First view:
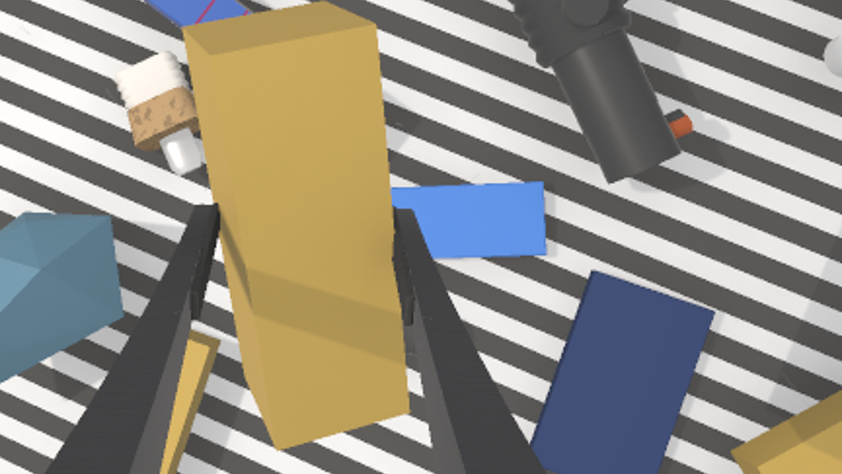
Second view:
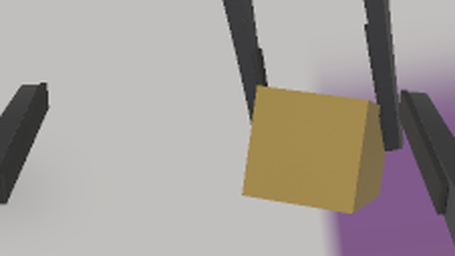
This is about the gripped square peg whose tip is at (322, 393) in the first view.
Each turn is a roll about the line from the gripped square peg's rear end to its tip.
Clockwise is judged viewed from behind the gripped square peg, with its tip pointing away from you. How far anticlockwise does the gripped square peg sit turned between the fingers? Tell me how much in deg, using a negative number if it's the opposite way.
17
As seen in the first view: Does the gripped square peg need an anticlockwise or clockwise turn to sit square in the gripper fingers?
Clockwise
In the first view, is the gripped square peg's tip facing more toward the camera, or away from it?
Away
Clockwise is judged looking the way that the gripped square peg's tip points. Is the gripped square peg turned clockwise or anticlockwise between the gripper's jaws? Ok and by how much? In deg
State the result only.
Anticlockwise, 17°
